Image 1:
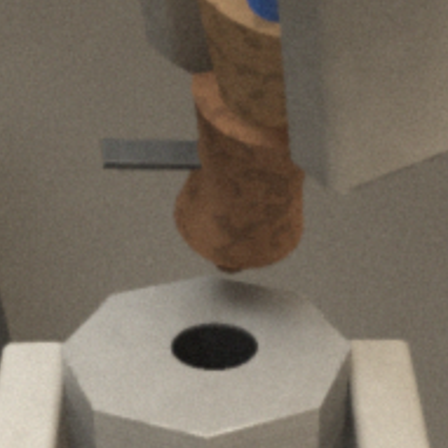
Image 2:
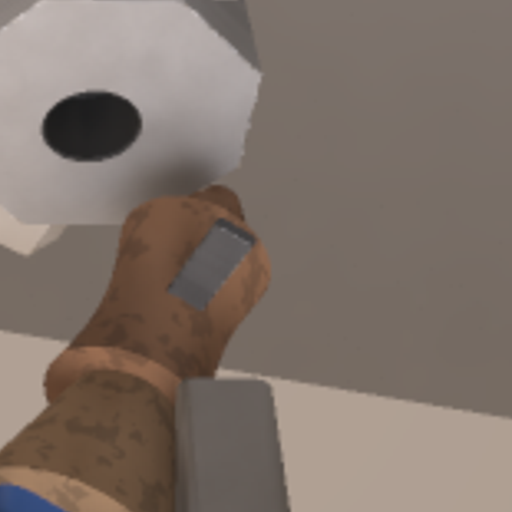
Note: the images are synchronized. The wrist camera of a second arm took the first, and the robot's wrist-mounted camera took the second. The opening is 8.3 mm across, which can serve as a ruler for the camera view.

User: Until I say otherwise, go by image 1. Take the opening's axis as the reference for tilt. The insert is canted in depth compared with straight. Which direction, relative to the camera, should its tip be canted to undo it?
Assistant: Toward the camera
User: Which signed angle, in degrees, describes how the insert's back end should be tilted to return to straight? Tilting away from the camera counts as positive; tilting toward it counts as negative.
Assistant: +25°
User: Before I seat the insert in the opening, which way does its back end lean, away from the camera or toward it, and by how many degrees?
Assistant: Toward the camera, by 25 degrees.
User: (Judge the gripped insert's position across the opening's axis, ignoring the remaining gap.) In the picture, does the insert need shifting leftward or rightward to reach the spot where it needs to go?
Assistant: It needs shifting leftward.
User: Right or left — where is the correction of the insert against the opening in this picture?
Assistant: Left
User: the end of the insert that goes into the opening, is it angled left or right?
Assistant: left
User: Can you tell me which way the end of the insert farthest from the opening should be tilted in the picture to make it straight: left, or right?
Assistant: Left
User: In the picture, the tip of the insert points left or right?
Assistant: left
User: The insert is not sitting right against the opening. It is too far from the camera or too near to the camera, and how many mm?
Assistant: Too far from the camera, by 14.2 mm.
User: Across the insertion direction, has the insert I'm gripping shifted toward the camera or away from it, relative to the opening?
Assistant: It has shifted away from the camera.
